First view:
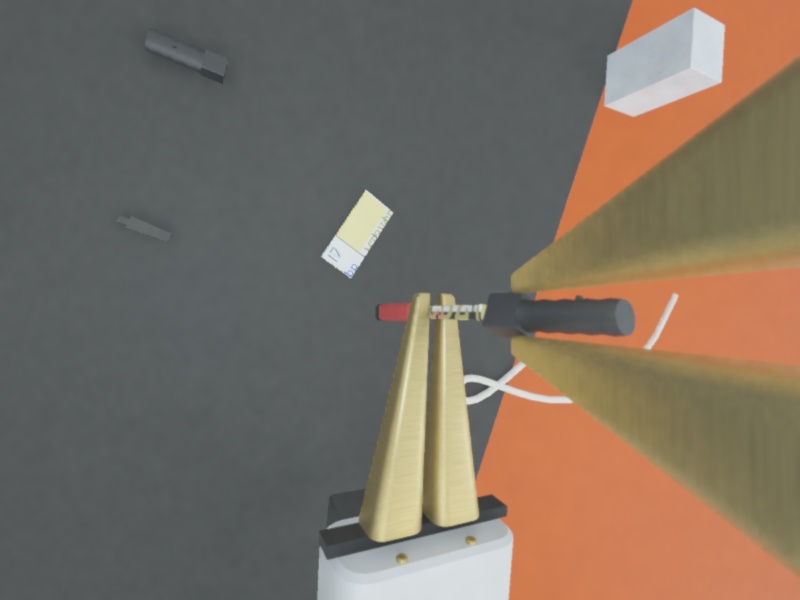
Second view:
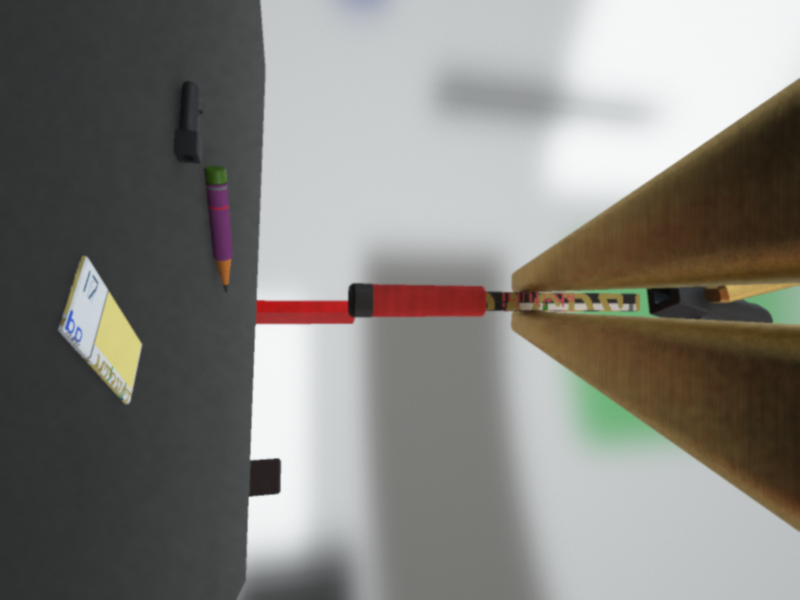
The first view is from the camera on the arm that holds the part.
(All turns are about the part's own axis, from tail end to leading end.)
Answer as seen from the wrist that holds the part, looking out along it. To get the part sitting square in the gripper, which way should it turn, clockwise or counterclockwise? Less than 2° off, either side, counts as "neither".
Counterclockwise
